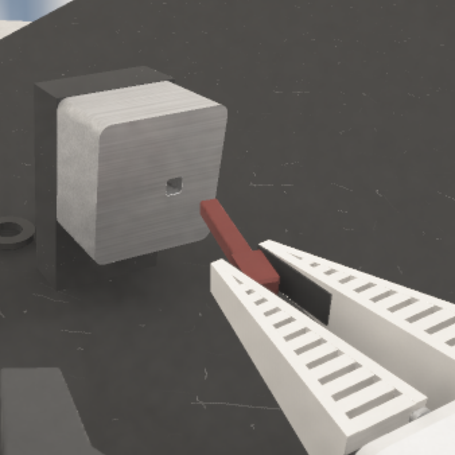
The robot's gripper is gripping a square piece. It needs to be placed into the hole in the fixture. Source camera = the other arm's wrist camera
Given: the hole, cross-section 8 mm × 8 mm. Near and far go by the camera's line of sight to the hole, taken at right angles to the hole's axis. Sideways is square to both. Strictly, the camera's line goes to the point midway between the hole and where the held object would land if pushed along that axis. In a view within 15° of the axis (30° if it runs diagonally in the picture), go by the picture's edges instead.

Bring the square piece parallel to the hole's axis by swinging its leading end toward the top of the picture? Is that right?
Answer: No

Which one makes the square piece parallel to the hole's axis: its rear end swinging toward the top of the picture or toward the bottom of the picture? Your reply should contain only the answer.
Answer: Up

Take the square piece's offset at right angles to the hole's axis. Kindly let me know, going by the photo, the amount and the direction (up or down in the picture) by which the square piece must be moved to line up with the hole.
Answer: Down, 1.0 mm

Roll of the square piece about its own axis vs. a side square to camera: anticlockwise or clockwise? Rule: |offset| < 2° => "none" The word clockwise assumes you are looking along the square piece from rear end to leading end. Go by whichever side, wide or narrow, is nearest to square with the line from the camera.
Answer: Clockwise

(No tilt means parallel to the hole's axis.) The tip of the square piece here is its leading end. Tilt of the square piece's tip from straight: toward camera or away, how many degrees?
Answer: Away, 12.8°

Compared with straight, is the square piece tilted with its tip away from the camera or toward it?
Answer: It's tilted with its tip away from the camera.

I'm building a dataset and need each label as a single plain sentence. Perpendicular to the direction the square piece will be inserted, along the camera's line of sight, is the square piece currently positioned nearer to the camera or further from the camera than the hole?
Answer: It is positioned nearer to the camera.

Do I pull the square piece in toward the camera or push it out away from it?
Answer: Push it out away from the camera, 4.3 mm.

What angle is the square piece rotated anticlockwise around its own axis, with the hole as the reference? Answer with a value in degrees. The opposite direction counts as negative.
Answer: +8.6

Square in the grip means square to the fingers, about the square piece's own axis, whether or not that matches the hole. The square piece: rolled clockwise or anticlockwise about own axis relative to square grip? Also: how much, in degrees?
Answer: 0.0°

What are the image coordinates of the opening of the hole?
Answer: (174, 186)

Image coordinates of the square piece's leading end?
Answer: (208, 206)

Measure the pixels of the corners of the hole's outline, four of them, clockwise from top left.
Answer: (167, 179), (183, 176), (181, 192), (165, 196)

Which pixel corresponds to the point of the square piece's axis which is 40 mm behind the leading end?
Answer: (246, 265)

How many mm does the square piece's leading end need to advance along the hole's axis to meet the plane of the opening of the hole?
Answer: 26.7 mm

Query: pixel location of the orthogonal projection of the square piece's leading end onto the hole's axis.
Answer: (212, 212)

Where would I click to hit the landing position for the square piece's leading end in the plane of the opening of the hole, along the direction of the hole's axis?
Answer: (169, 180)

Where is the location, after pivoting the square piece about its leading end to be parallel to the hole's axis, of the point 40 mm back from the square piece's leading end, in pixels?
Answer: (281, 256)
